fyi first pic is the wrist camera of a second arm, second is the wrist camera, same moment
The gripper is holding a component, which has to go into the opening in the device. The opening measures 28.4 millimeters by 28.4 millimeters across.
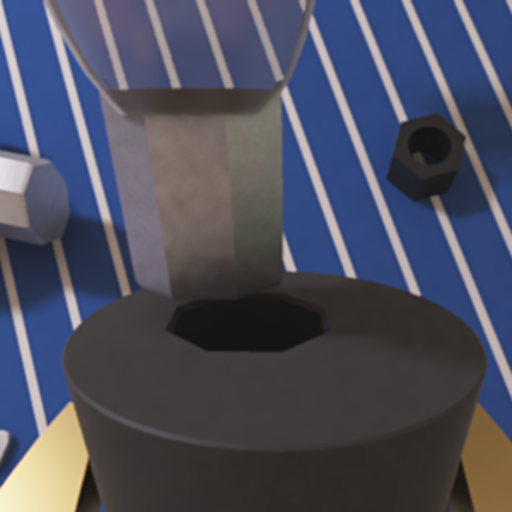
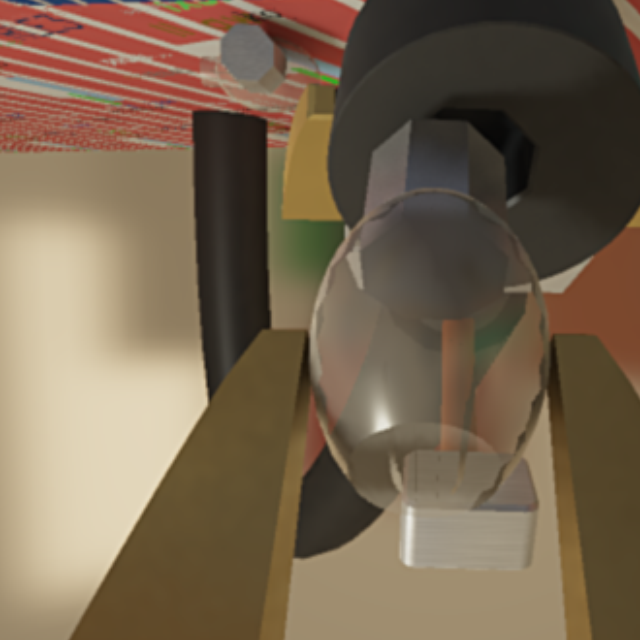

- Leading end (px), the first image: x=213, y=277
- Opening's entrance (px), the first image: x=249, y=318
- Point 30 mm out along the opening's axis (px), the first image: x=243, y=137
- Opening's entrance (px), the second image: x=468, y=168
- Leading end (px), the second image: x=438, y=172
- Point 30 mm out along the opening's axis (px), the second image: x=472, y=267
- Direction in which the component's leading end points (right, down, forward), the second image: [0.02, -0.82, 0.58]
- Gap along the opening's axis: 7 mm
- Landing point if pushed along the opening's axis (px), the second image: x=438, y=152
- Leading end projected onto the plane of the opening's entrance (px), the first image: x=216, y=310

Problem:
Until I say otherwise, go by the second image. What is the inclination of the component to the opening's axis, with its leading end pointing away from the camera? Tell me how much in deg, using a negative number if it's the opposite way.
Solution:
0

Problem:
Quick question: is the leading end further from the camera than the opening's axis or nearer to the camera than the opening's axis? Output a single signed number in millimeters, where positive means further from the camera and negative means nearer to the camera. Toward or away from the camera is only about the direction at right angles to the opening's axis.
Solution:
-5

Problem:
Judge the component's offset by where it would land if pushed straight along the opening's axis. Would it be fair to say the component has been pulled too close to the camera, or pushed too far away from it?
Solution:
pulled

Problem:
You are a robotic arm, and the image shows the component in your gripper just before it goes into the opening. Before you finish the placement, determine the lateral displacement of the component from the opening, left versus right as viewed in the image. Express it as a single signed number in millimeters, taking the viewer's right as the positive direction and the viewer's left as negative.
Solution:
-7 mm

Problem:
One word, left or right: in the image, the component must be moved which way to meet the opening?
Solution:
right

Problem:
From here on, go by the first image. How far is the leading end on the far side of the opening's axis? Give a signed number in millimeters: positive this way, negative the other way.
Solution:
5

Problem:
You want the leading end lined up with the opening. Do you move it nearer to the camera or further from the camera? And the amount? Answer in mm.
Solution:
Nearer, 5 mm

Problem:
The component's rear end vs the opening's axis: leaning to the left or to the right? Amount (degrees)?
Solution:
Left, 1 degree
